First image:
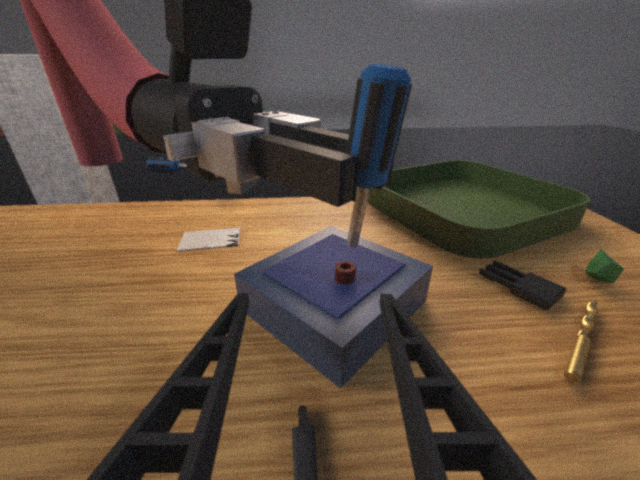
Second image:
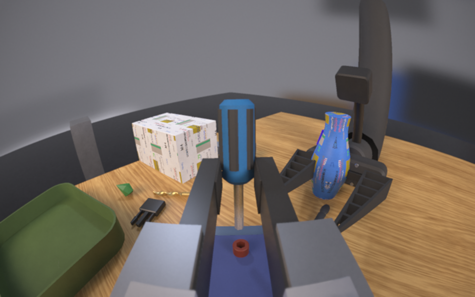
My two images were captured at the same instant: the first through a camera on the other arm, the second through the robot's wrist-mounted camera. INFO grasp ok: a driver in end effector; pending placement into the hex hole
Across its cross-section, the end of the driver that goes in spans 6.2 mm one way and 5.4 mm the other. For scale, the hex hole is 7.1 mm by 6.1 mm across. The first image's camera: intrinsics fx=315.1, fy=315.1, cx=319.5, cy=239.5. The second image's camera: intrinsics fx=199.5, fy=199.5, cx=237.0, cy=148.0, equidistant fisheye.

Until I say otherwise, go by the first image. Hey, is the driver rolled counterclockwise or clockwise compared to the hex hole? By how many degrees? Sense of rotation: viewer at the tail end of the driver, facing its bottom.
Hard to tell from this view: somewhere between 45° clockwise and 15° clockwise. I'd look again from closer, or from another side.

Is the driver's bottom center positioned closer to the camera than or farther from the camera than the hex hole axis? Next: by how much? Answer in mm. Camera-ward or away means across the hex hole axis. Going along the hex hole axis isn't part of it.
1.1 mm closer

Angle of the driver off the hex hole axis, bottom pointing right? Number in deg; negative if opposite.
-7

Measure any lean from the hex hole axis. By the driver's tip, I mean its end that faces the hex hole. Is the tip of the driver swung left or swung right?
It's swung left.

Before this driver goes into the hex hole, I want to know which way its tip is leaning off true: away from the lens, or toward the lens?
Away from the lens

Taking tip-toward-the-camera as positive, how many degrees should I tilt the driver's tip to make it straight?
5 degrees
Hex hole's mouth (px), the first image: (345, 266)
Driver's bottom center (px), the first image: (352, 244)
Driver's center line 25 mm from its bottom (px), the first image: (360, 203)
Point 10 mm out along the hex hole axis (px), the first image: (346, 250)
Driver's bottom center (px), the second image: (239, 227)
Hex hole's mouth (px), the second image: (240, 244)
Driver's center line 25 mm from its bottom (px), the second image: (238, 196)
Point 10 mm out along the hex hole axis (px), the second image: (240, 235)
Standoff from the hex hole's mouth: 14.9 mm
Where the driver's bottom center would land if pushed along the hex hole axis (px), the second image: (239, 241)
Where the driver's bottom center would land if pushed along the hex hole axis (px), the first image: (351, 267)

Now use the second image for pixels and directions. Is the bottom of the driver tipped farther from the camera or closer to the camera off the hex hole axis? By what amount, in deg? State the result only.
9° closer

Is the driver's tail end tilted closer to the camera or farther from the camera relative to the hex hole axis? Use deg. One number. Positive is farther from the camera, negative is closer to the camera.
9
